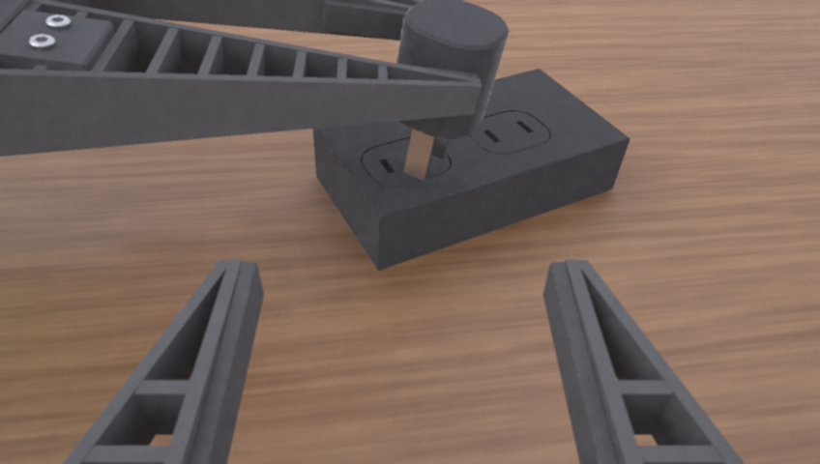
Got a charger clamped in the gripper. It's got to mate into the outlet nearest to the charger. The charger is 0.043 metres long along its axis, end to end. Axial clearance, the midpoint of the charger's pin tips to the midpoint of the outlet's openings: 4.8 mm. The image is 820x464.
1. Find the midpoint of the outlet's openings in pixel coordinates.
(406, 160)
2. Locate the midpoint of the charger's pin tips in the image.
(424, 165)
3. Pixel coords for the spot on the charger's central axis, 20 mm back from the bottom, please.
(438, 104)
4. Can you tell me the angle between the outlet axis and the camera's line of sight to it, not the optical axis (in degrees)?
53
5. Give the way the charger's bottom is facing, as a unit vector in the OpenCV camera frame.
[-0.16, 0.72, 0.68]
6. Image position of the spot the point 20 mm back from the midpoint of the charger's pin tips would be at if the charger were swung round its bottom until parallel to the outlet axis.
(429, 104)
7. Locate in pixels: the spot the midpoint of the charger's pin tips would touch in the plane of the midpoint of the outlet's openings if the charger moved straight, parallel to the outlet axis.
(423, 178)
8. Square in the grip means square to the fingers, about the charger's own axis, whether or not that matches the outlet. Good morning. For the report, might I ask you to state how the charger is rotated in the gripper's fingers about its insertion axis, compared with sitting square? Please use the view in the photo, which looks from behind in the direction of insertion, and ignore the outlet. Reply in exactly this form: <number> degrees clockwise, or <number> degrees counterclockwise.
29 degrees clockwise
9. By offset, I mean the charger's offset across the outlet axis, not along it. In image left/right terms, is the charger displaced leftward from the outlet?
No
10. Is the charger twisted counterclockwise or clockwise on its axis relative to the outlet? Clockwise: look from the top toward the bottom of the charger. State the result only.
counterclockwise
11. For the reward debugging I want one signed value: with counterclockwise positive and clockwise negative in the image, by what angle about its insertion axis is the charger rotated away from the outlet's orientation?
36°
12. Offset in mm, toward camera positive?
8.2 mm
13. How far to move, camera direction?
8.2 mm away from the camera.
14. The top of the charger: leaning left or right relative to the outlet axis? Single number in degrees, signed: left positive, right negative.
-7
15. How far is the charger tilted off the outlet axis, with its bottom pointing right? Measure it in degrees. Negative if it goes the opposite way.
-7
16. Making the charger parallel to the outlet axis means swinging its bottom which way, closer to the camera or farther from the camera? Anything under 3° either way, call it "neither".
neither
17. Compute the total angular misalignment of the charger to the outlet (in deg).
7
